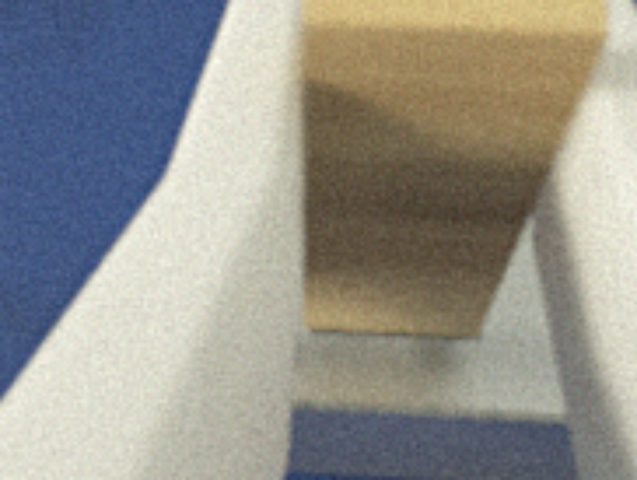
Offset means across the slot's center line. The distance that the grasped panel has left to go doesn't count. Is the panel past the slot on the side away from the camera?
No
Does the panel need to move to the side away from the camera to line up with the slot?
Yes
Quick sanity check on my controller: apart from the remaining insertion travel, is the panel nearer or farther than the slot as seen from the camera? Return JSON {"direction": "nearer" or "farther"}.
{"direction": "nearer"}
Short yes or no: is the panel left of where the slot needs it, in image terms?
Yes
